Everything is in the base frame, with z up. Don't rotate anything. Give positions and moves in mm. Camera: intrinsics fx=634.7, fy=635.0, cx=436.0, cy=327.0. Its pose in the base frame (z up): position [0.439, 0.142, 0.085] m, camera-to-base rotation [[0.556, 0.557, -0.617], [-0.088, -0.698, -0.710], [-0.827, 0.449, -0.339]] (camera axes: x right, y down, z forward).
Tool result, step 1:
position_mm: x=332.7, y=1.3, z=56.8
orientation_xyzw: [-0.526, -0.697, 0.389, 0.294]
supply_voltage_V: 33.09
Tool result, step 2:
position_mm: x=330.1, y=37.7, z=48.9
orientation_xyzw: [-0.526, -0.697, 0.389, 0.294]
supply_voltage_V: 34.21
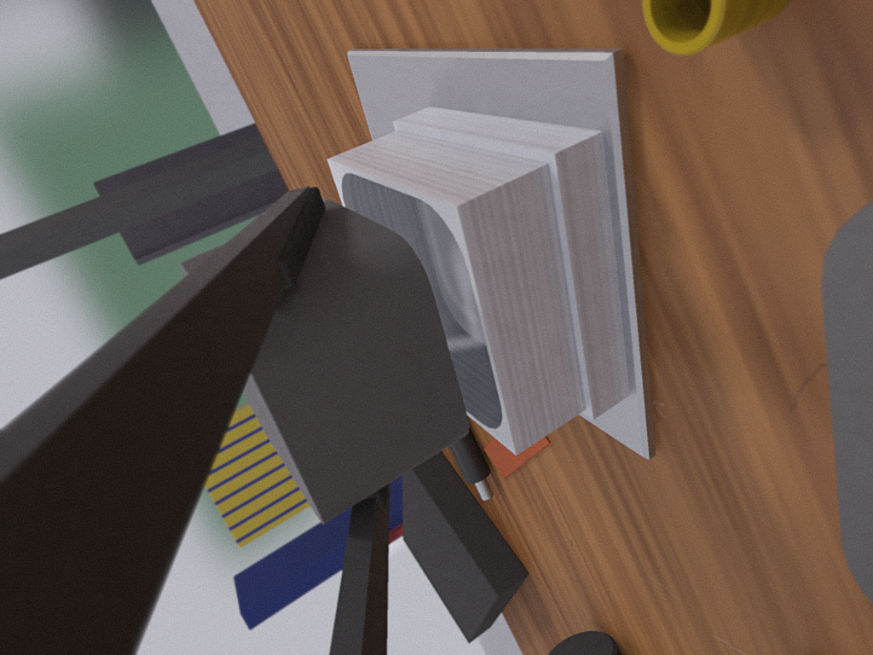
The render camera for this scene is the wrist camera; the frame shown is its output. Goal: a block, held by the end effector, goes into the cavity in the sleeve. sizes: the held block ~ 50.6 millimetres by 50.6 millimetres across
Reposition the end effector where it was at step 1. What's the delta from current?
x=2.6, y=-36.4, z=7.9
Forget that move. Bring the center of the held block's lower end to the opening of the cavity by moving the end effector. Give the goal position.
x=330.7, y=39.5, z=42.7
